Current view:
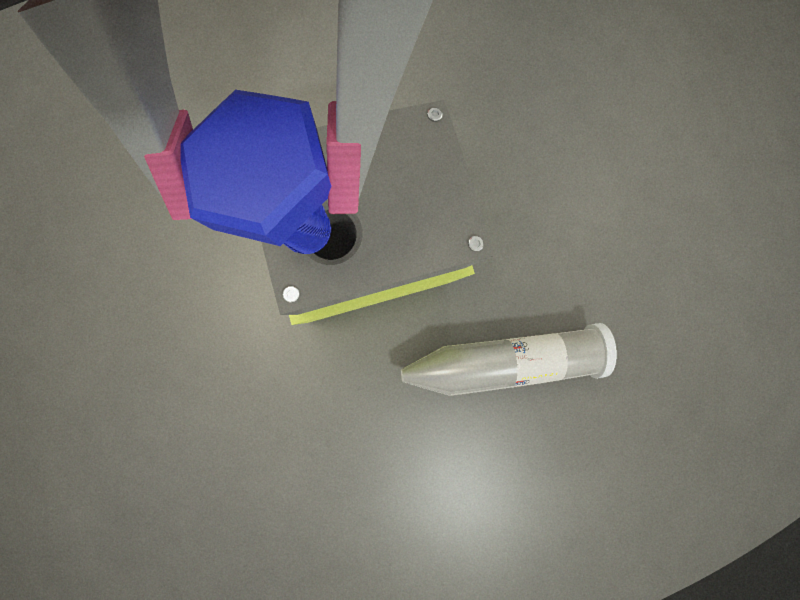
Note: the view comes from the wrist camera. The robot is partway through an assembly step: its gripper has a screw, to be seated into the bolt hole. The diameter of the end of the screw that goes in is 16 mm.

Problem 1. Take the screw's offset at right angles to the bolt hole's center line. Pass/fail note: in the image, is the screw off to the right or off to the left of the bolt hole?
Off to the left
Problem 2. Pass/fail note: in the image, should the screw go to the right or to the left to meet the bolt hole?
To the right
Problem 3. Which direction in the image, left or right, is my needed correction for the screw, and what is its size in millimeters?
Right, 7.2 mm
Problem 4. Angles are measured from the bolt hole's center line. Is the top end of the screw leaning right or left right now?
Left
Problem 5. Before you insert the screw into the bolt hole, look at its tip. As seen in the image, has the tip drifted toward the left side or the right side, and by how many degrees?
The right side, 3 degrees
